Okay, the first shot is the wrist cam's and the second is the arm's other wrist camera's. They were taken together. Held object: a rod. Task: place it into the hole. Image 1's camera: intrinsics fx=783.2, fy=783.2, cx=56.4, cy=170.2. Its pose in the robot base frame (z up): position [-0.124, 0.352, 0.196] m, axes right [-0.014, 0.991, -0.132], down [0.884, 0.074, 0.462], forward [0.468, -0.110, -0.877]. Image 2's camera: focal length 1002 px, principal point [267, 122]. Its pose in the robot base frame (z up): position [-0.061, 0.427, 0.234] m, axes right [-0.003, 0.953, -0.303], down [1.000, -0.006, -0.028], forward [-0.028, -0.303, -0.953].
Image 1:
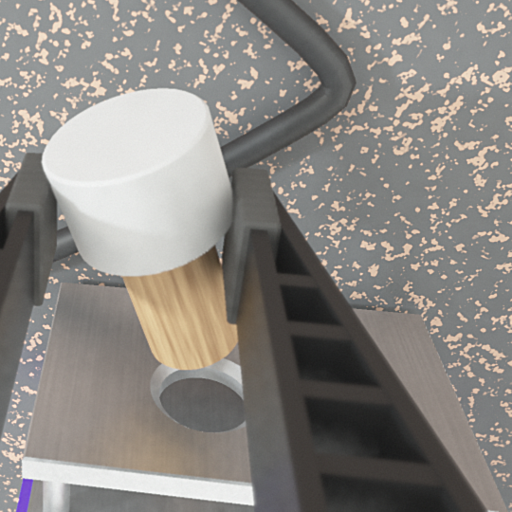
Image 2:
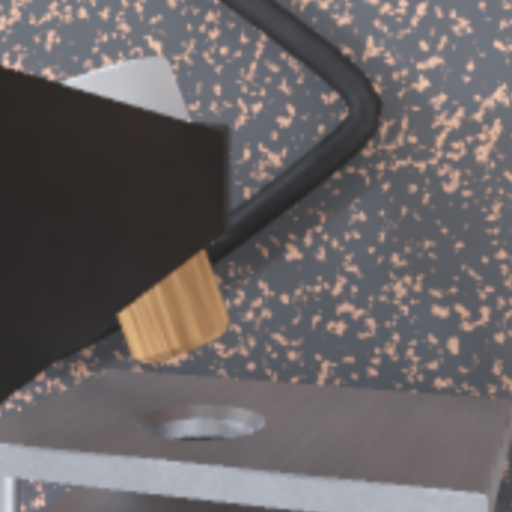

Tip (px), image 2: [184, 346]
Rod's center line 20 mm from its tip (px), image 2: [143, 232]
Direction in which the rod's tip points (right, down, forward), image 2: [0.35, 0.94, -0.04]
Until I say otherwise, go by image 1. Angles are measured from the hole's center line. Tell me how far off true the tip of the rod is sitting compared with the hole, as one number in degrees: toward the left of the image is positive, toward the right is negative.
-19°
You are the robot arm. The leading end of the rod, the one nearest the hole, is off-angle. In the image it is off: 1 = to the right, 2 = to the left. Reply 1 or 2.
1
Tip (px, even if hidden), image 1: [196, 340]
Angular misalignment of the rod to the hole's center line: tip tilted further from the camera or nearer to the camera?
Further
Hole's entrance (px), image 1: [205, 390]
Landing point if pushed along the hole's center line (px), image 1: [190, 389]
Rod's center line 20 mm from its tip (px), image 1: [167, 258]
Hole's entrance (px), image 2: [200, 421]
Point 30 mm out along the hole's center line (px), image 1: [223, 261]
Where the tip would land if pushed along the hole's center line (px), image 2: [184, 419]
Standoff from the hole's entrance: 12.0 mm
